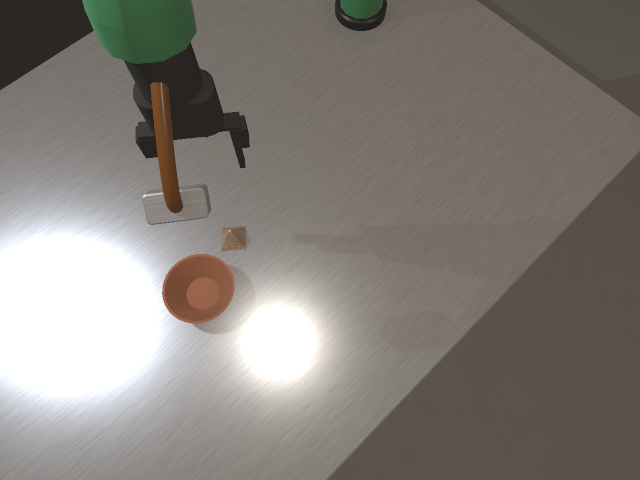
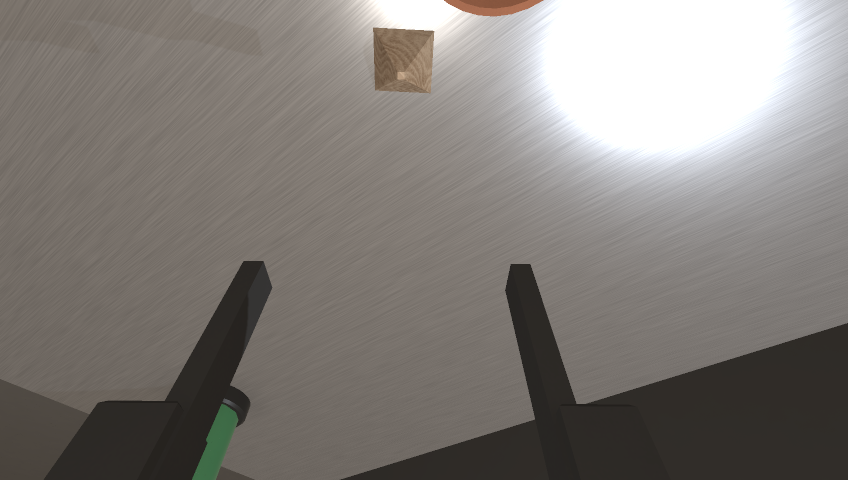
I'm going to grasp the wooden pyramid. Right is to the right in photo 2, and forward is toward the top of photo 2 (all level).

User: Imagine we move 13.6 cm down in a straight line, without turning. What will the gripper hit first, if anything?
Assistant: Nothing
